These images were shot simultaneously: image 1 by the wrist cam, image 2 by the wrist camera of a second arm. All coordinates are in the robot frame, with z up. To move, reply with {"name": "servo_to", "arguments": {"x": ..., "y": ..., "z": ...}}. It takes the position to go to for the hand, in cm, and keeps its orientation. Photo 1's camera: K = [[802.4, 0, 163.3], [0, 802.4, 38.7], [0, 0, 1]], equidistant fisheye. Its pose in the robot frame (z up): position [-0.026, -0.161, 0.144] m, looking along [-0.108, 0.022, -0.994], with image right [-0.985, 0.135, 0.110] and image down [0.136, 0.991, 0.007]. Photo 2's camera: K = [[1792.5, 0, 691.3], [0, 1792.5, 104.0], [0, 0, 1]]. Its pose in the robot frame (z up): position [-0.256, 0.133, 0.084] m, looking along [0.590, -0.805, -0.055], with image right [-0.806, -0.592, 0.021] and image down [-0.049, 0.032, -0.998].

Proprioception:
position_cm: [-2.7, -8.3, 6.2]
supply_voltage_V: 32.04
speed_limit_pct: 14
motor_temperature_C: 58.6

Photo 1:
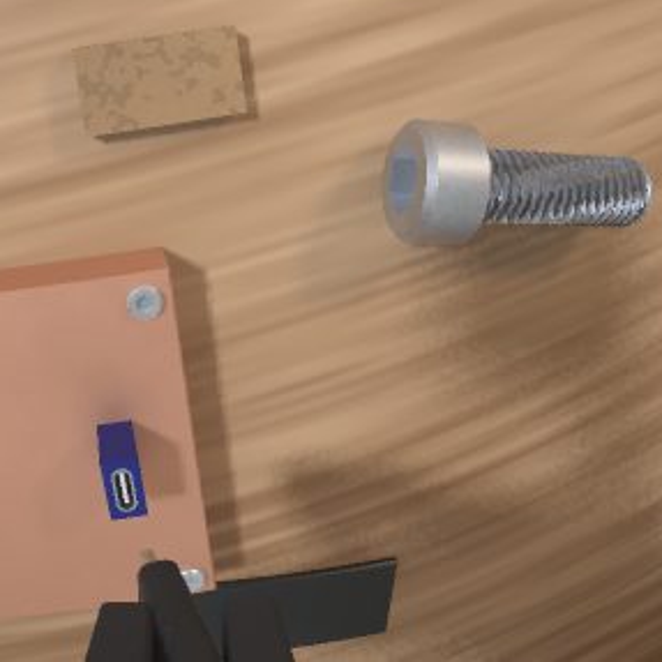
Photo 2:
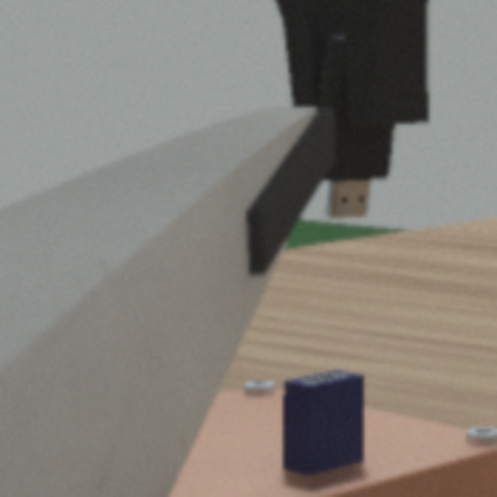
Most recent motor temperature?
58.6 C
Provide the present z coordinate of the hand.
6.2
